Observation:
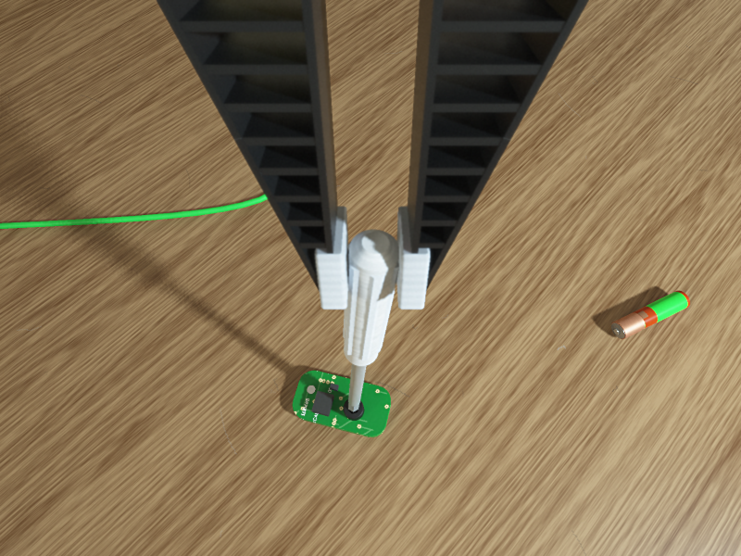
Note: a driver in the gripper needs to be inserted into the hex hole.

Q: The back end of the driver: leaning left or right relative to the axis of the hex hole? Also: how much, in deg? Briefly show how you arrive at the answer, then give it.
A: Tip at [353, 406]
50 mm back along its center line: [358, 371]
If it were straight, that would be at [345, 385]
The difference has a component of 12.6 px right
At about 2.47 px/mm, that's 12.6 / 2.47 = 5.1 mm
Its back end leans asin(5.1 / 50) = 6° that way, so its tip points left
Answer: 6 degrees right
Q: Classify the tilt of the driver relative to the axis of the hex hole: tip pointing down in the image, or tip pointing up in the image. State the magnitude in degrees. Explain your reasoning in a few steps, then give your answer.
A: Tip at [353, 406]
50 mm back along its center line: [358, 371]
If it were straight, that would be at [345, 385]
The difference has a component of 14.5 px up in the image
At about 2.48 px/mm, that's 14.5 / 2.48 = 5.8 mm
Its back end leans asin(5.8 / 50) = 7° that way, so its tip points down in the image
Answer: 7 degrees down
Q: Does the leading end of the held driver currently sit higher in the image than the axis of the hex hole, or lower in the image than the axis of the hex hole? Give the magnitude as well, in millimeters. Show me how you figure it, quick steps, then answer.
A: Tip at [353, 406], hex hole at [353, 407]
Gap along the axis ≈ 0.5 mm
Pushed straight in, it lands at [353, 406]
Its miss has a component of 1.3 px up in the image
Scale that way ≈ 2.05 px/mm
Offset = 1.3 / 2.05 = 0.6 mm
Answer: 0.6 mm higher
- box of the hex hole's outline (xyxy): [347, 402, 359, 413]
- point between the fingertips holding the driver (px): [372, 282]
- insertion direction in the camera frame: [0.03, 0.42, 0.91]
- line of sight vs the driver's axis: 16 degrees
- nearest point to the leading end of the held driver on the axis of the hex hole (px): [353, 407]
